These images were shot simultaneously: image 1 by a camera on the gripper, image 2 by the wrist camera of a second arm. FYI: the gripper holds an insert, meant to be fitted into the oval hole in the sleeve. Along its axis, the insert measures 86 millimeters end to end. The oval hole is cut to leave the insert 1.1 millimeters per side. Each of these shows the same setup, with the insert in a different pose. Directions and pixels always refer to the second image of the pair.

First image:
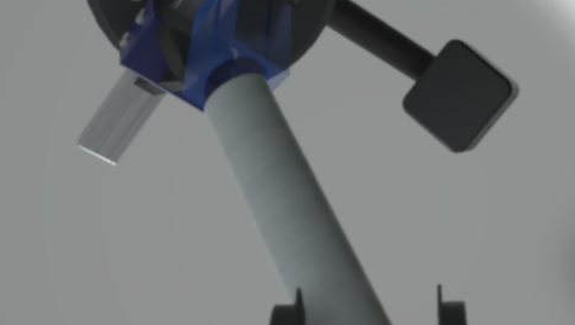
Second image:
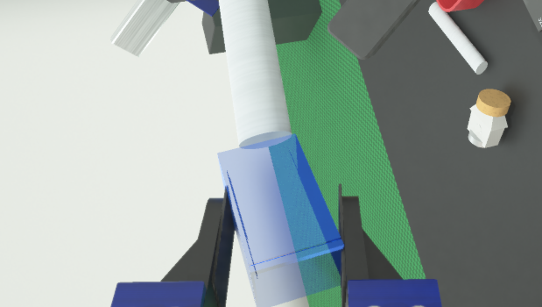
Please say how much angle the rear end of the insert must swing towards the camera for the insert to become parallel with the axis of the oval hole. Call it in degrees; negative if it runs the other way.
-22
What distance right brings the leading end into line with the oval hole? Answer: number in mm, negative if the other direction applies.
-4
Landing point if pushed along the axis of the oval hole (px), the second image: (274, 165)
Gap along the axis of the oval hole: 10 mm

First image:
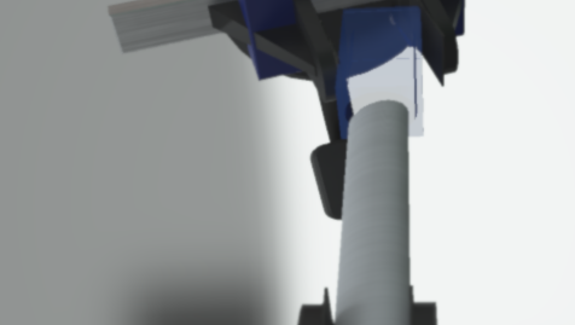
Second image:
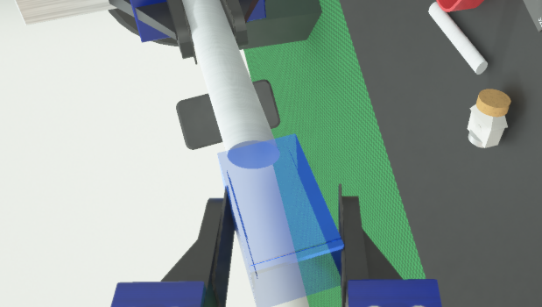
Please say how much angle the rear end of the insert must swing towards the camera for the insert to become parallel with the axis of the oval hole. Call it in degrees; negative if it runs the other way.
0
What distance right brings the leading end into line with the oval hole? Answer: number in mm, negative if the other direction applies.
1
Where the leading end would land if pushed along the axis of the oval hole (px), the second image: (258, 168)
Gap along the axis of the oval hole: 5 mm

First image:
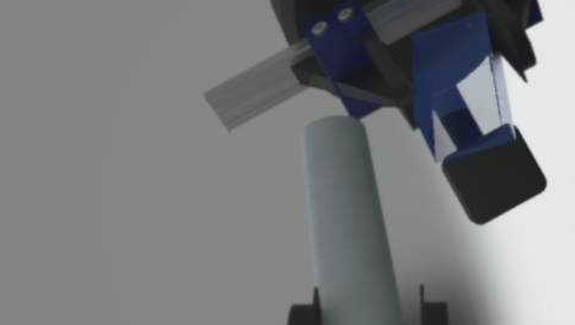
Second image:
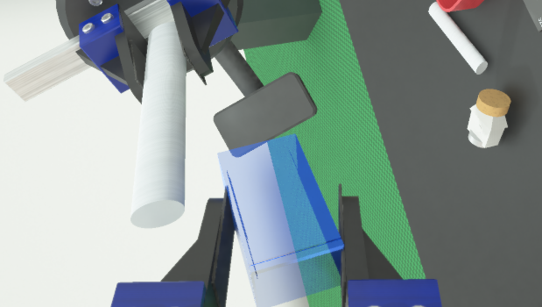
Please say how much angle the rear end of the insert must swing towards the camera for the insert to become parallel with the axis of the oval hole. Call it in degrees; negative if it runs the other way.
1
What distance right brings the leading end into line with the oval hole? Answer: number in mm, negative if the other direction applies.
29
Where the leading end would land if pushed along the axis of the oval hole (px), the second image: (158, 221)
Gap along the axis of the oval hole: 3 mm

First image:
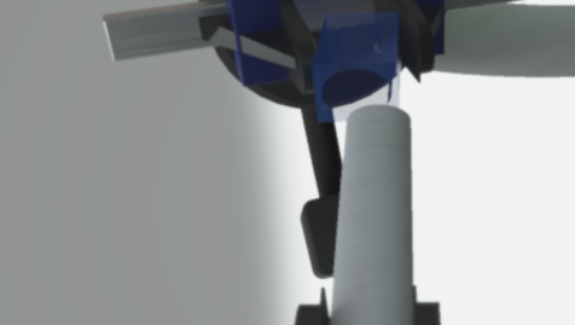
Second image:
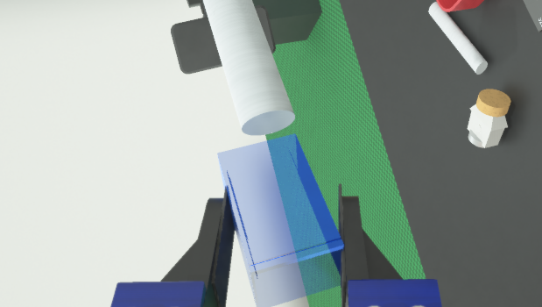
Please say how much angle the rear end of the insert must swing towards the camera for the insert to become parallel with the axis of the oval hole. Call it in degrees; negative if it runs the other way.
-11
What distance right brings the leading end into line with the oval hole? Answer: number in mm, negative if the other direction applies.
-6
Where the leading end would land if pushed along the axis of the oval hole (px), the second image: (280, 153)
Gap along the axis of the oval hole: 12 mm

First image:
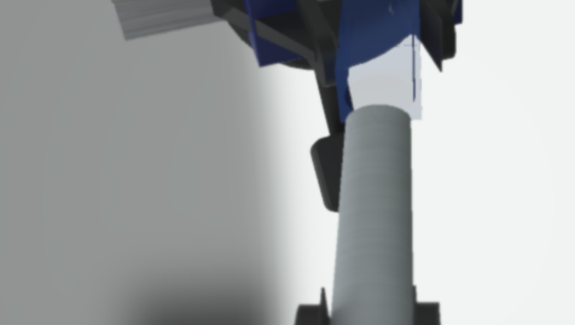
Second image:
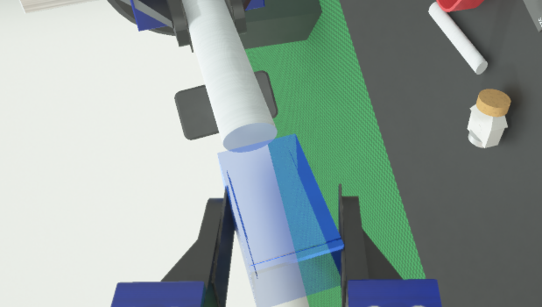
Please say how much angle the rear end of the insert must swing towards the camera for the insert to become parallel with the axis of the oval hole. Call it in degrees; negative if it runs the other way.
0
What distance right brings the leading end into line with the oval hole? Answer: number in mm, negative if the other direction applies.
0
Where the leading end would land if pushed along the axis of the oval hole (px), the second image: (259, 163)
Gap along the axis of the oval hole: 10 mm

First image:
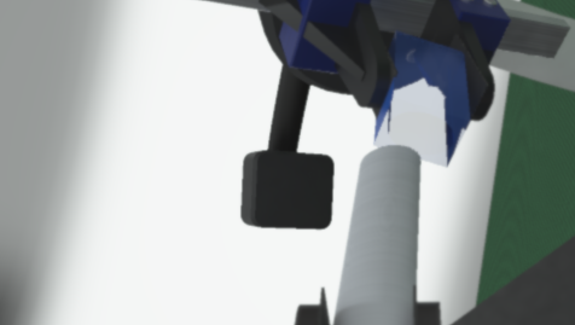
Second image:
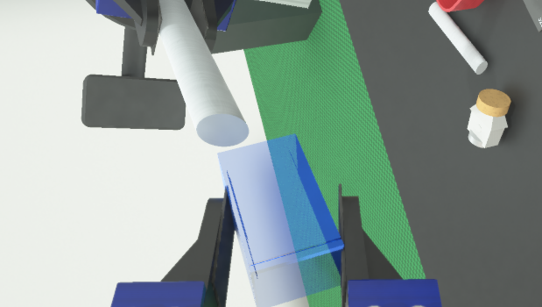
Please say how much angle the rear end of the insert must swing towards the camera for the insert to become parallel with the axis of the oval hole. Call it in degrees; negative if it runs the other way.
6
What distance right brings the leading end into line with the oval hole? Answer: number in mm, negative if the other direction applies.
6
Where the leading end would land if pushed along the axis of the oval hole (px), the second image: (232, 161)
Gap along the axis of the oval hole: 12 mm
